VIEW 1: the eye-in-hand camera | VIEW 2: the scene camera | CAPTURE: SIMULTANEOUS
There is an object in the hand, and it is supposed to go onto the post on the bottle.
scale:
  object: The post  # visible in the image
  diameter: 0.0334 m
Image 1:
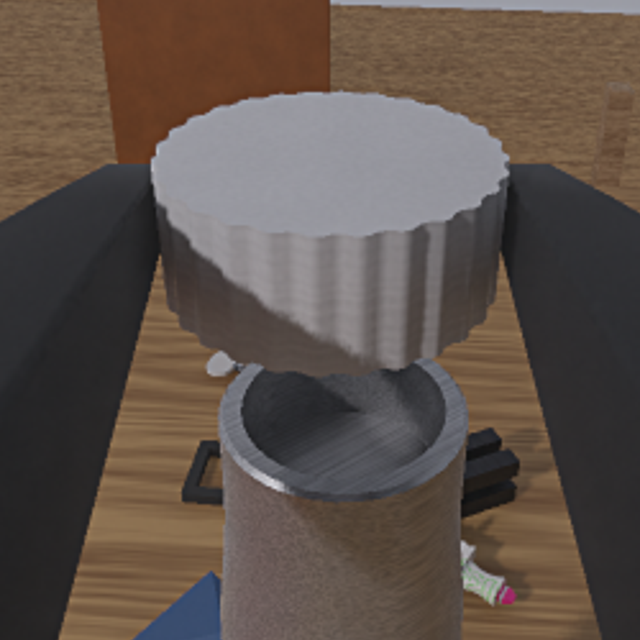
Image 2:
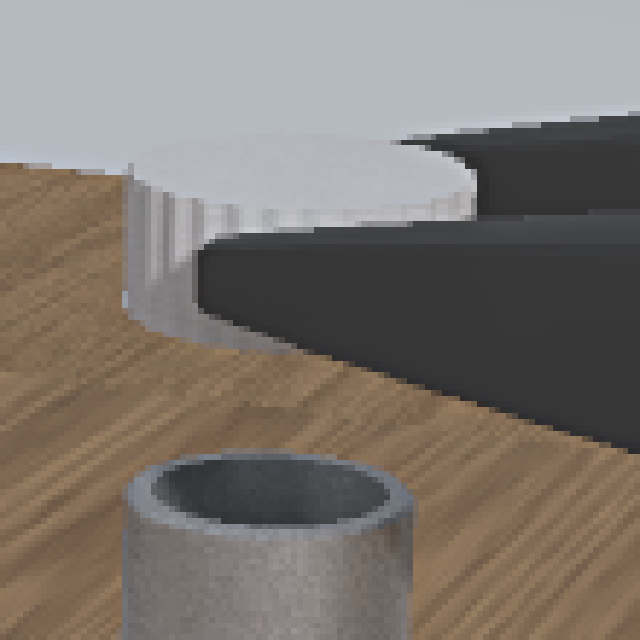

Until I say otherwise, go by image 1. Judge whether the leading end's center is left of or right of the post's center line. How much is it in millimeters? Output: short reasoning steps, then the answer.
Leading end at (331, 274), post at (344, 404)
Gap along the axis ≈ 22.1 mm
Pushed straight on, it lands at (331, 418)
Its miss has a component of 12.1 px left
Scale that way ≈ 7.57 px/mm
Offset = 12.1 / 7.57 = 1.6 mm
Answer: left, 1.6 mm
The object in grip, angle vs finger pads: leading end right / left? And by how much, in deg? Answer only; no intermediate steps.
0°
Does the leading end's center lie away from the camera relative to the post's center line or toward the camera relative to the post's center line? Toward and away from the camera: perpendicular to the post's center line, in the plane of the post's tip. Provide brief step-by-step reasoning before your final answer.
Image 1: leading end at (331, 274), post at (344, 404)
Image 2: leading end at (296, 309), post at (270, 490)
Let g be the gap along the axis, d the offset away from image 1's camera, and s the offset to the right in image 1
s ≈ -1.6 mm
In image 1 it looks 15.1 mm out along the axis: 0.77 g + 0.64 d + 0.01 s = 15.1
In image 2 it looks 2.2 mm across the axis (right is positive): -0.97 d + 0.26 s = 2.2
Solving: g = 21.9 mm, d = -2.7 mm
Answer: toward
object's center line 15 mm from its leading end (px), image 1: (331, 158)
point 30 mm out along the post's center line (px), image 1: (345, 204)
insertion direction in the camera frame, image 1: [-0.02, 0.88, 0.47]
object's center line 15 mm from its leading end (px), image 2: (300, 178)
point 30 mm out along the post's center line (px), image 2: (278, 235)
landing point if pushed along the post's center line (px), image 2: (289, 497)
